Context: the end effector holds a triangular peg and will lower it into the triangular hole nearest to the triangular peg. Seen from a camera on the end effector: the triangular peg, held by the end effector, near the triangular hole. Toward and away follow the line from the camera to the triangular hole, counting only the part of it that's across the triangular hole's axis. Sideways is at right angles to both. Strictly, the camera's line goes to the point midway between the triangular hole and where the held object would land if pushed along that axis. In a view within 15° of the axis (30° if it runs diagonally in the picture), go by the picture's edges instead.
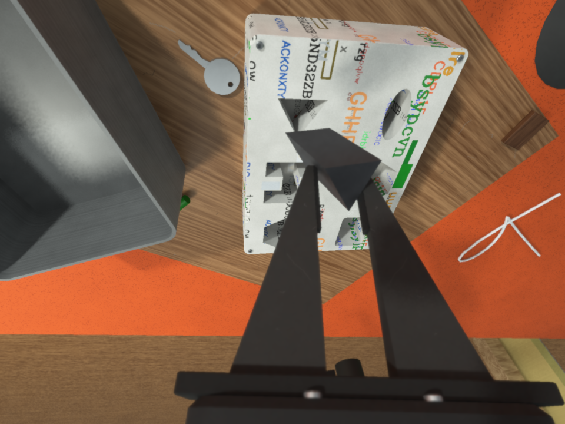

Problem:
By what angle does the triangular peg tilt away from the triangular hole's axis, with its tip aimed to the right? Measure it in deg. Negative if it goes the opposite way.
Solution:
-14

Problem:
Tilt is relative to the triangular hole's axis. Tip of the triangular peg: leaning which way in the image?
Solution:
Left

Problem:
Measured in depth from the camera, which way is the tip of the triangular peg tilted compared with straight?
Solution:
Away from the camera

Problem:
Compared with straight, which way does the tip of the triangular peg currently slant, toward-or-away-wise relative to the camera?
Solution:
Away from the camera

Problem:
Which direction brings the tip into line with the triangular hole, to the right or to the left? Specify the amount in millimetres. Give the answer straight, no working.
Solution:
Right, 3.0 mm

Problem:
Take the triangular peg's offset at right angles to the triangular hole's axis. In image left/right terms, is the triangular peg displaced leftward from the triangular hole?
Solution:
Yes

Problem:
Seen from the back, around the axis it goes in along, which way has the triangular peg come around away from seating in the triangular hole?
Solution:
Counterclockwise

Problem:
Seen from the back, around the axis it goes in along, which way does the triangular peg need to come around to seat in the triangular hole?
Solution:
Clockwise

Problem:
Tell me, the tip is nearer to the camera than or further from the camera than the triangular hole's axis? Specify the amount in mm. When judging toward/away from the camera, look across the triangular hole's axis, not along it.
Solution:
Further, 2.8 mm

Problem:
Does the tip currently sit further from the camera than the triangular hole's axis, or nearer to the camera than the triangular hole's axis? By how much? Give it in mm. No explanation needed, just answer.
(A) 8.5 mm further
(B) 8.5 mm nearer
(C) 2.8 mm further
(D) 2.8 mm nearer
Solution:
C

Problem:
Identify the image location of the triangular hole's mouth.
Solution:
[301, 113]

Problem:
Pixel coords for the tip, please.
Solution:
[307, 143]

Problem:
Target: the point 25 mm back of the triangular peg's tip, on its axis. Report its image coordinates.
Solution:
[324, 157]

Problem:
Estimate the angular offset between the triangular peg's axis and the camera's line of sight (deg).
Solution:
28°

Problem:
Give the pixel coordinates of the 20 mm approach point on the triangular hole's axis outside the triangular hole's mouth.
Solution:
[307, 128]

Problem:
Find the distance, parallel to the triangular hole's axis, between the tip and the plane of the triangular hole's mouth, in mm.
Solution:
31.3 mm

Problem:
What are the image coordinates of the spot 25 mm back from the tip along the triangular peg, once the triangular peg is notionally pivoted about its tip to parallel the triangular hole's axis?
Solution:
[316, 168]

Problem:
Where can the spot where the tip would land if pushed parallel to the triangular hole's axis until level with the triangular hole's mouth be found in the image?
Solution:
[298, 118]
